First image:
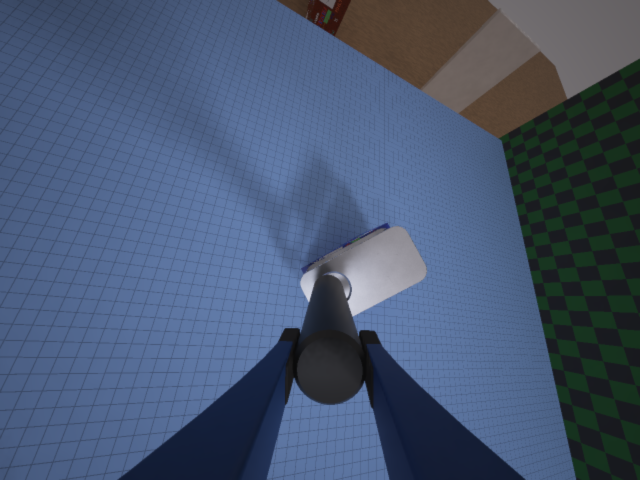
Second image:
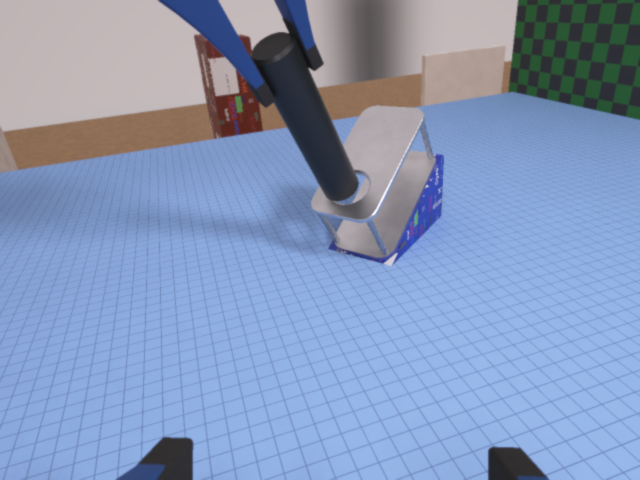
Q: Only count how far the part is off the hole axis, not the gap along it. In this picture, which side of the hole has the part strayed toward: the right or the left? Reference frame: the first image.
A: It has strayed toward the left.

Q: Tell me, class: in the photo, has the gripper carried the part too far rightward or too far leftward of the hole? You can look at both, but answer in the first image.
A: It has carried it too far leftward.

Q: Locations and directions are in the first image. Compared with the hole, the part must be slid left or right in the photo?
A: Right
